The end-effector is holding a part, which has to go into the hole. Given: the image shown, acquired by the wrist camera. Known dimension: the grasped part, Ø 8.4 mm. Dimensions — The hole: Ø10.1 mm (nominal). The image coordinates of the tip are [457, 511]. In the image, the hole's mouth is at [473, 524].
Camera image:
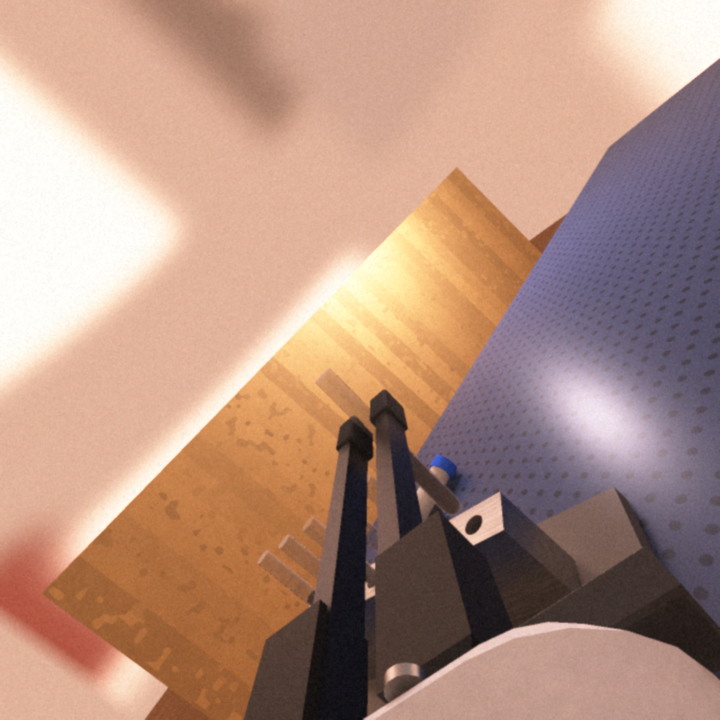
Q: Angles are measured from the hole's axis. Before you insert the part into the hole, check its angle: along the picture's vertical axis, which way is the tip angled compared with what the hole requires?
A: Down
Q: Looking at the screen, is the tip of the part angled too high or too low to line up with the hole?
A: Too low
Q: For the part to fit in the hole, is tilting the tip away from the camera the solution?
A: No
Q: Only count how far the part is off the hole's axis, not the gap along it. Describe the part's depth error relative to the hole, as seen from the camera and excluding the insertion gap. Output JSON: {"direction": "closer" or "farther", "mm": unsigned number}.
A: {"direction": "closer", "mm": 1}
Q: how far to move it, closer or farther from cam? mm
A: farther, 1 mm
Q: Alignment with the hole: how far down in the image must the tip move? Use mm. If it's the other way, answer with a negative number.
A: 0
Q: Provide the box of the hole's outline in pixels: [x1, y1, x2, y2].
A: [465, 514, 482, 535]
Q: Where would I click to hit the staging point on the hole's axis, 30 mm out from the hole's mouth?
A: [424, 481]
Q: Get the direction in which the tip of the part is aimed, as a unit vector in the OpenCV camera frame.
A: [0.68, 0.71, 0.17]
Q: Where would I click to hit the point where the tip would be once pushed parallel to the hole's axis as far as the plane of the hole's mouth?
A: [474, 526]
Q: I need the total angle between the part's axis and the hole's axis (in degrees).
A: 5
